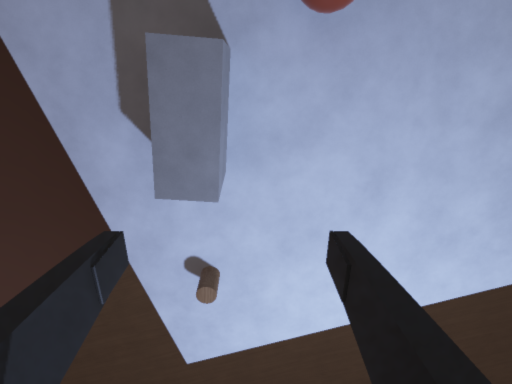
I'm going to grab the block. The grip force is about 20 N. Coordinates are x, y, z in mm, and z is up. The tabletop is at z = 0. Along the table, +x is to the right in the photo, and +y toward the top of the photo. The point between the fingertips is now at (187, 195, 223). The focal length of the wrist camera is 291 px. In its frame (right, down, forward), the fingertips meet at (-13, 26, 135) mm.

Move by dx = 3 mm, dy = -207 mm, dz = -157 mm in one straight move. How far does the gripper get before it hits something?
All the way

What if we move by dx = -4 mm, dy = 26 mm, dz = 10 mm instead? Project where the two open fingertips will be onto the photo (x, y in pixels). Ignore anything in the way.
(94, 205) and (328, 205)

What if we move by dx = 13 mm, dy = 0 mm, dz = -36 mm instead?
(174, 213) and (334, 213)

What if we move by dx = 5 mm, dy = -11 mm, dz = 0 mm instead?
(140, 266) and (334, 265)

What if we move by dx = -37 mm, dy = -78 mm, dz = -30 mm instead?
(107, 324) and (249, 323)
